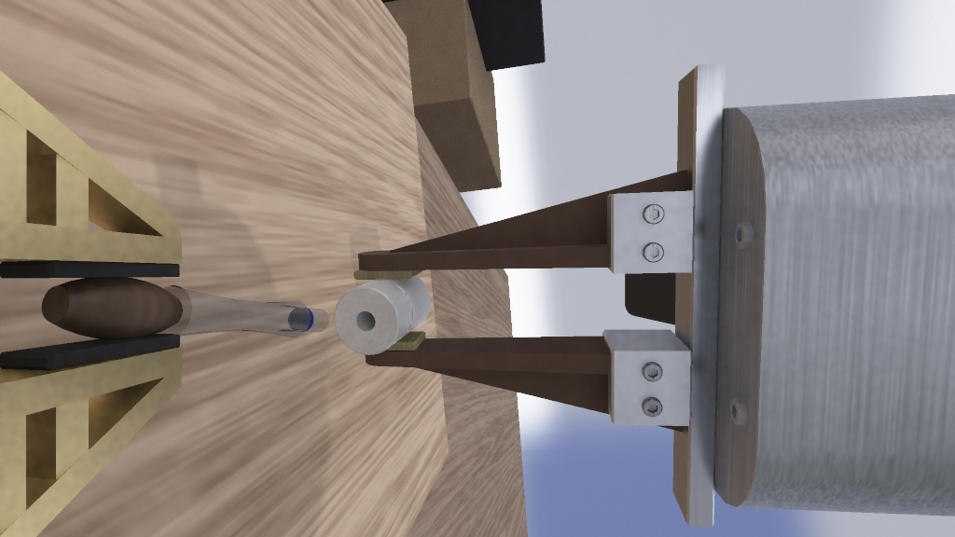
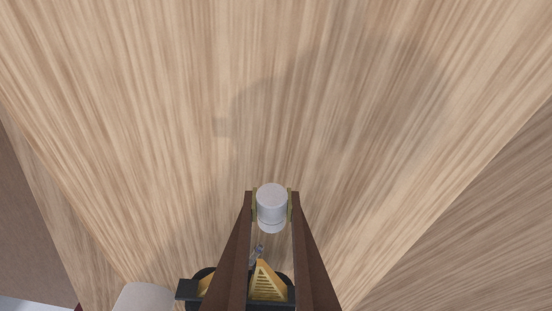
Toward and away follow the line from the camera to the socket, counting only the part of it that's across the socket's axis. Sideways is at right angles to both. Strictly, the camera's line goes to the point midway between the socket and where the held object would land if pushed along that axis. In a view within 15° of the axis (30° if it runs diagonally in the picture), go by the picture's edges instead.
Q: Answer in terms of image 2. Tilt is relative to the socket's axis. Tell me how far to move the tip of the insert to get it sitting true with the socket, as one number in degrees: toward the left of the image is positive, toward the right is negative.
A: 15°

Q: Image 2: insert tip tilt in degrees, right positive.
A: 15

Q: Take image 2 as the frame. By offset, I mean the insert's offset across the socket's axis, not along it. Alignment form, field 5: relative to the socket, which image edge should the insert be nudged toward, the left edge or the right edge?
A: Right edge

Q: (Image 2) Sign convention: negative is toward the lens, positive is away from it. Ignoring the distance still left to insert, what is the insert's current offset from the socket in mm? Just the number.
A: -2.1

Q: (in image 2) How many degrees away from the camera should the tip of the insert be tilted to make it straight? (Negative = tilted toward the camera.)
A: 4°
